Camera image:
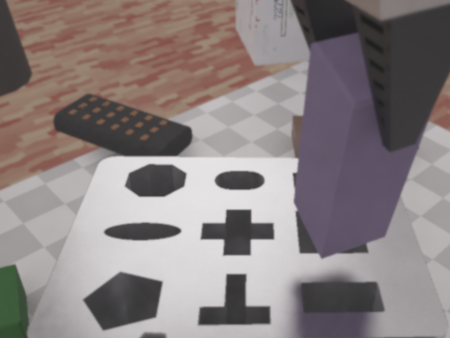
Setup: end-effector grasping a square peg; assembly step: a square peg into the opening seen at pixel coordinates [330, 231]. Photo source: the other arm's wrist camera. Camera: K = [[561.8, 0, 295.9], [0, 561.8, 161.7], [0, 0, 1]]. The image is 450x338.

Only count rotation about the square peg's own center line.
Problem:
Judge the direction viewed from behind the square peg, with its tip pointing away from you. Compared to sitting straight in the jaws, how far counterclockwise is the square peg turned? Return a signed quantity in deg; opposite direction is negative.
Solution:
0.0
